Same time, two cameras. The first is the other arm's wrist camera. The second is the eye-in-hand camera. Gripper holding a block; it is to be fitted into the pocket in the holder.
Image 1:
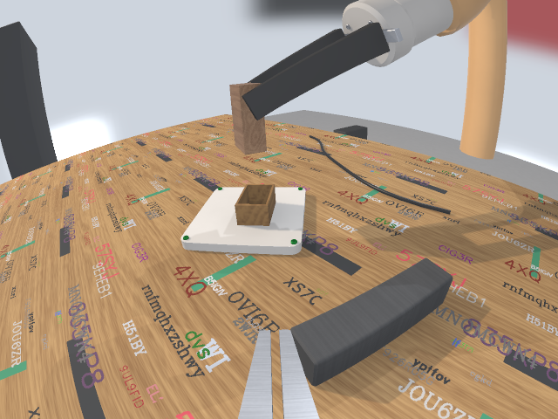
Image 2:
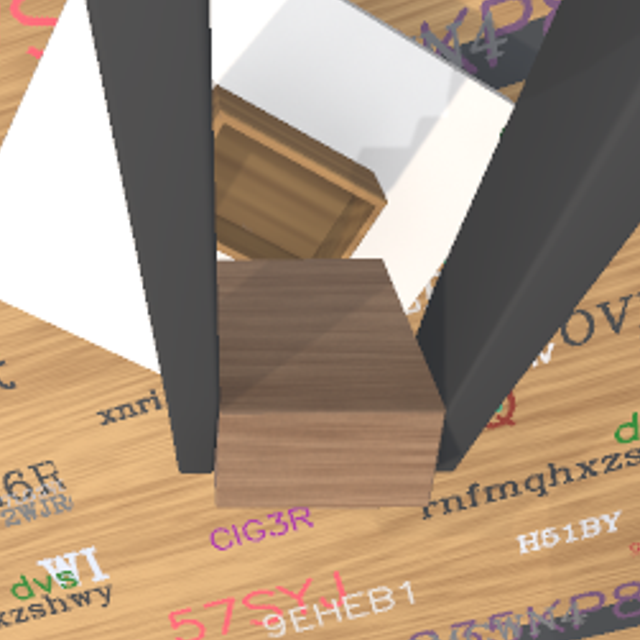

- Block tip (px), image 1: [250, 148]
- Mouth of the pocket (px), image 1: [255, 193]
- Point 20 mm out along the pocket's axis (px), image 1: [253, 172]
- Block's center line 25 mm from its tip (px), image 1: [247, 118]
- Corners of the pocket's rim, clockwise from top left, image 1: [247, 184], [272, 184], [265, 204], [237, 203]
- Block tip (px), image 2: [290, 301]
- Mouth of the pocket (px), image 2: [272, 212]
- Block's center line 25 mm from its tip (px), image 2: [306, 368]
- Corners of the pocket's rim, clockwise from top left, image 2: [223, 122], [376, 206], [317, 293], [170, 217]
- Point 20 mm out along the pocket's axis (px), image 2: [281, 249]
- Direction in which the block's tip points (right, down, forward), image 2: [0.00, -0.58, 0.82]
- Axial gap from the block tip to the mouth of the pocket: 41.2 mm
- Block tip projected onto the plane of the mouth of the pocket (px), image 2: [271, 217]
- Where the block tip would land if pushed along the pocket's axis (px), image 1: [254, 193]
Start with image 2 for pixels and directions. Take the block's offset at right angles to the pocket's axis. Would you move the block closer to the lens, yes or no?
Yes
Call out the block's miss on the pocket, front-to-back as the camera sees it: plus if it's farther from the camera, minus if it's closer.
+1.1 mm
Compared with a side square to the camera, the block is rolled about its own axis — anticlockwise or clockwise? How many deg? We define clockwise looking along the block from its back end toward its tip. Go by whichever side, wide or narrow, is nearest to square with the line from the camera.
15° clockwise
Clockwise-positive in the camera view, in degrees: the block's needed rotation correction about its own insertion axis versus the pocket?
28°
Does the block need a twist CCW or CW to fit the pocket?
It needs a 28° twist CW.
